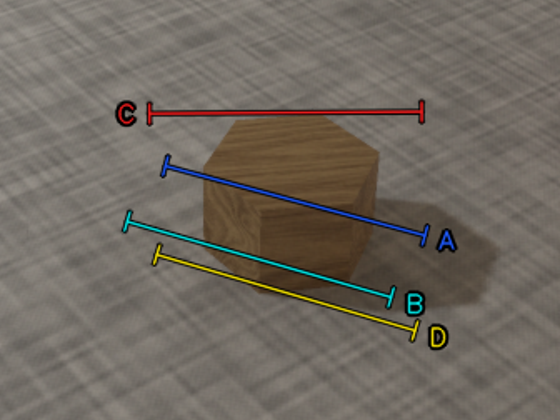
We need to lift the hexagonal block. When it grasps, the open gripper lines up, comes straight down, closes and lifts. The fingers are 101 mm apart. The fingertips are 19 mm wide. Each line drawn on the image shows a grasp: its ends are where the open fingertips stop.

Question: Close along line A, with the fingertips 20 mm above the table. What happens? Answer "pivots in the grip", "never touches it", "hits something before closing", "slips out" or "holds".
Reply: holds
